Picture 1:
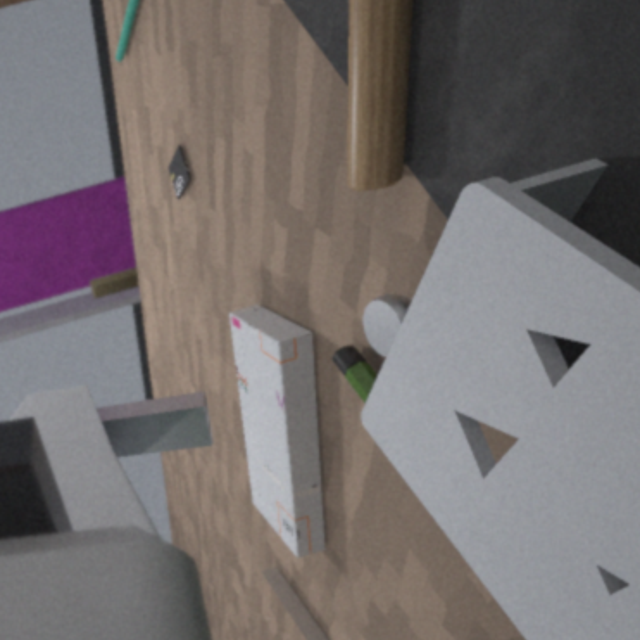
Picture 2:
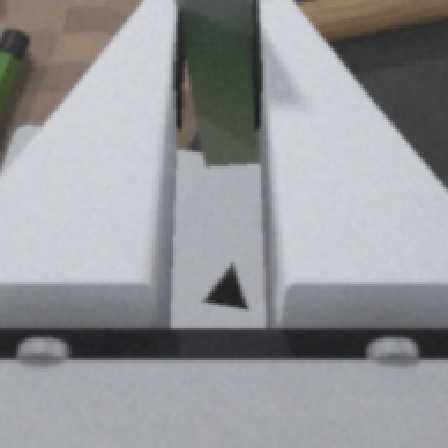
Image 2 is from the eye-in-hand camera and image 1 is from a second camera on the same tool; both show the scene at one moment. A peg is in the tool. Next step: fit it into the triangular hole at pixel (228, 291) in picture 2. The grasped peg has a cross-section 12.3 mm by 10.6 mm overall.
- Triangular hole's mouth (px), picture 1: [555, 354]
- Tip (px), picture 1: [208, 414]
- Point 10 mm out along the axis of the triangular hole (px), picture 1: [509, 368]
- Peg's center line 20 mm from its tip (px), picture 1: [116, 427]
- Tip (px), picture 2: [236, 152]
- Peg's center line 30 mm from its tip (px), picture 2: [219, 36]
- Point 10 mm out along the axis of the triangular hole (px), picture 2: [229, 282]
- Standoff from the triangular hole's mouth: 68.7 mm
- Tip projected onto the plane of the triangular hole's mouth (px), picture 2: [228, 246]
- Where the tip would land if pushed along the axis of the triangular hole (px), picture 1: [508, 323]

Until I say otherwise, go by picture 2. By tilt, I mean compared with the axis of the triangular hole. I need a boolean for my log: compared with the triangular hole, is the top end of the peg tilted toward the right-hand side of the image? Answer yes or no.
no

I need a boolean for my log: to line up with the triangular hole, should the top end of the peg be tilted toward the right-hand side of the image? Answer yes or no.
yes

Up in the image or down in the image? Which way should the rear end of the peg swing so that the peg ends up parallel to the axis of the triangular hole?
Down

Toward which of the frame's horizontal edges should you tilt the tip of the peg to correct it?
Toward the top edge

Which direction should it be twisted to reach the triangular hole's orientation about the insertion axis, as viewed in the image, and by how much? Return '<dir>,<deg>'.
clockwise,10

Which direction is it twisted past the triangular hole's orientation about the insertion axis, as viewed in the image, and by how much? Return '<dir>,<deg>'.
counterclockwise,10

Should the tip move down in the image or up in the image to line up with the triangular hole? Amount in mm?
Down, 11.4 mm

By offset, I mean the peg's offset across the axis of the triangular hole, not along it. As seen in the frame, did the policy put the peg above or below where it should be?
Above

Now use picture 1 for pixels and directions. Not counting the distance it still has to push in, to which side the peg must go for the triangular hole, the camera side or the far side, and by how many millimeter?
To the camera side, 7.4 mm.
